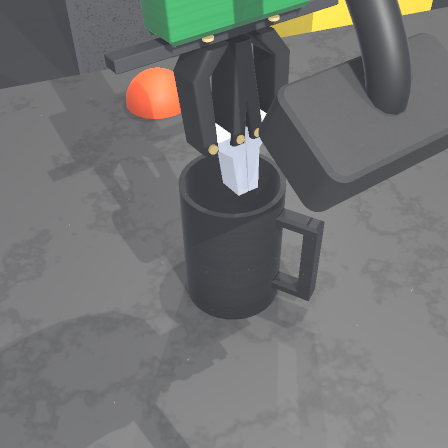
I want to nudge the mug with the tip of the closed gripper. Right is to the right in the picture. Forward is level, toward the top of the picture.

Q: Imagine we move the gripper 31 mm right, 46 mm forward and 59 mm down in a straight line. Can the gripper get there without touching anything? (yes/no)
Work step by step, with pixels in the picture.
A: Path of the gripper's tip: [240, 184] to [285, 208]
Height above the table: 140 mm to 82 mm
After 57 mm, a finger hits the mug at [277, 194].
Answer: no
